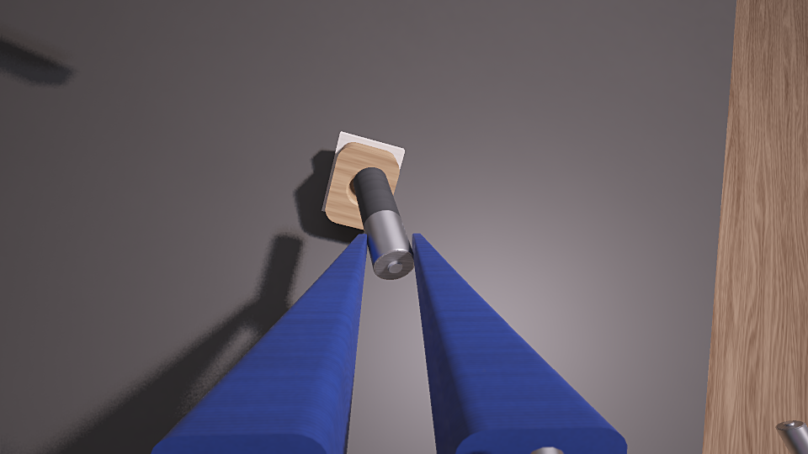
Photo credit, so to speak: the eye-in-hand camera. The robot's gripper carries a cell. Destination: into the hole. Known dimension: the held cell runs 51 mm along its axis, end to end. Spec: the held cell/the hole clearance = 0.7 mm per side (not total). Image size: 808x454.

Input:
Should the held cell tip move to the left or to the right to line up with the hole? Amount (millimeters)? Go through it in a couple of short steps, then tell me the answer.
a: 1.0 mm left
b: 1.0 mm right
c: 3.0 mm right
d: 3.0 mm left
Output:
Tip at (369, 181), hole at (363, 189)
Gap along the axis ≈ 33.4 mm
Pushed straight in, it lands at (369, 168)
Its miss has a component of 6.1 px to the right
Scale that way ≈ 2.01 px/mm
Offset = 6.1 / 2.01 = 3.0 mm
Answer: d

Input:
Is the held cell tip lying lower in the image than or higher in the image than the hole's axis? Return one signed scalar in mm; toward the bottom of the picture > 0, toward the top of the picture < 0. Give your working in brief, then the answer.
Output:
Tip at (369, 181), hole at (363, 189)
Gap along the axis ≈ 33.4 mm
Pushed straight in, it lands at (369, 168)
Its miss has a component of 21.7 px toward the top of the picture
Scale that way ≈ 1.97 px/mm
Offset = 21.7 / 1.97 = 11.0 mm
Answer: -11.0

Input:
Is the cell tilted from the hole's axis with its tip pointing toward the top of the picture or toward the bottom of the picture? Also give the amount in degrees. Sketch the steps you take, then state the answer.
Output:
Tip at (369, 181)
50 mm back along its center line: (394, 265)
If it were straight, that would be at (370, 213)
The difference has a component of 57.7 px toward the bottom of the picture
At about 2.99 px/mm, that's 57.7 / 2.99 = 19.3 mm
Its rear end leans asin(19.3 / 50) = 23° that way, so its tip points toward the top of the picture
Answer: Up, 23°

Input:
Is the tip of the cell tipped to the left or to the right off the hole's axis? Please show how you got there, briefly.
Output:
Tip at (369, 181)
50 mm back along its center line: (394, 265)
If it were straight, that would be at (370, 213)
The difference has a component of 23.7 px to the right
At about 3.17 px/mm, that's 23.7 / 3.17 = 7.5 mm
Its rear end leans asin(7.5 / 50) = 9° that way, so its tip points to the left
Answer: Left
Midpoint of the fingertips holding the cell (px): (389, 240)
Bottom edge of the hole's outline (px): (364, 204)
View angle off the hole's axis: 12°
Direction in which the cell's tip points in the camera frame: [-0.21, -0.63, 0.75]
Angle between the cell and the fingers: 23°
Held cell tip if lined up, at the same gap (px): (363, 206)
